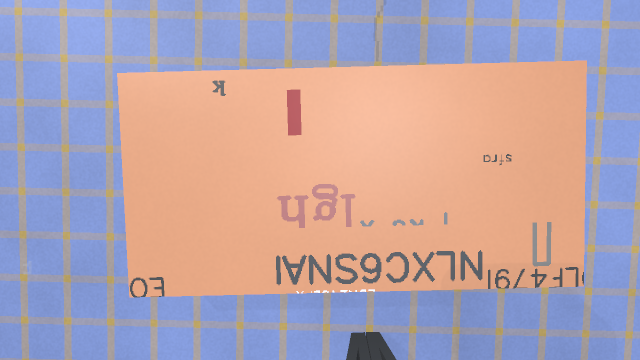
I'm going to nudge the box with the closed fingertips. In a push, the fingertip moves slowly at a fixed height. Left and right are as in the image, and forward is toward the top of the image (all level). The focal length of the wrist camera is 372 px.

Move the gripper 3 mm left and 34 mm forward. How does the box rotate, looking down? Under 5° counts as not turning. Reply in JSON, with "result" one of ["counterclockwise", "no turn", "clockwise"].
{"result": "no turn"}

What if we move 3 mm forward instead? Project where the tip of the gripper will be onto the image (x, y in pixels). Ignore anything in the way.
(365, 337)

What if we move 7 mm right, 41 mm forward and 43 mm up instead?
(458, 217)

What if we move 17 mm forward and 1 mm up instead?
(366, 284)
